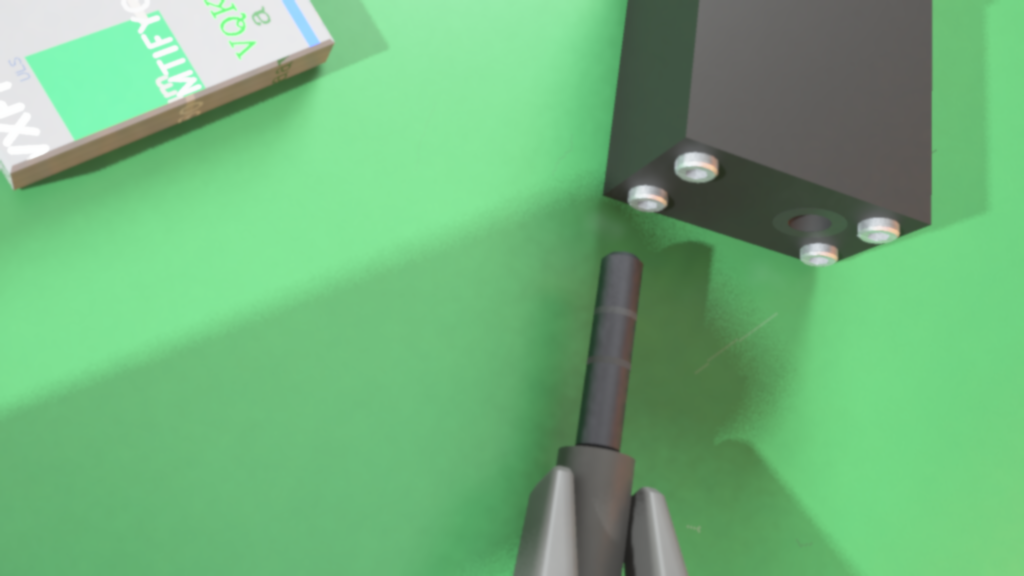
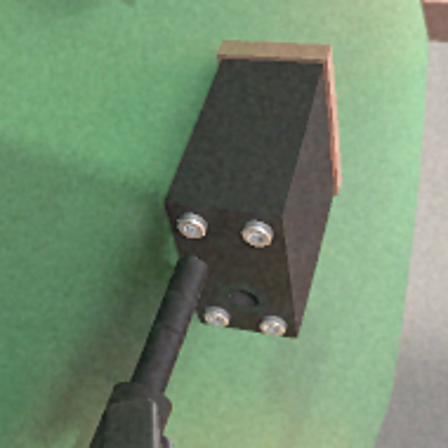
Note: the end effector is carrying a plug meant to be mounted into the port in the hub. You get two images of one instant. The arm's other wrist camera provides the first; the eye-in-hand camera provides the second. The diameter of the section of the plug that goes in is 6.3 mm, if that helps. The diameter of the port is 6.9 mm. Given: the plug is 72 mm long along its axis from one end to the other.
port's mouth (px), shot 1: (809, 223)
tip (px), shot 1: (622, 257)
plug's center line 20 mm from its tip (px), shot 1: (605, 385)
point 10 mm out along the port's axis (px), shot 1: (806, 280)
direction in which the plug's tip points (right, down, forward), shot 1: [0.16, -0.93, 0.33]
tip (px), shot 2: (194, 263)
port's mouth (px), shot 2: (244, 298)
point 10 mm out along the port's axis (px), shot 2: (233, 334)
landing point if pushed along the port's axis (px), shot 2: (214, 206)
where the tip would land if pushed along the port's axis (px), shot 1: (633, 170)

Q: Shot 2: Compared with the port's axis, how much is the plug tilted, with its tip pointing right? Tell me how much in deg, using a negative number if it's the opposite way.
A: 0

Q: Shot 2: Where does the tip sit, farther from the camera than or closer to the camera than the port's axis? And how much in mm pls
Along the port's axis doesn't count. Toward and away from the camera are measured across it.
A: 29.4 mm closer

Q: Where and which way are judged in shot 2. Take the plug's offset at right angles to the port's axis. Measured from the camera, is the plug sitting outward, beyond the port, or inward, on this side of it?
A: Inward

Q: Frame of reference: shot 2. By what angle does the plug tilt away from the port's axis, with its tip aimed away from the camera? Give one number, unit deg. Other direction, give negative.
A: 1
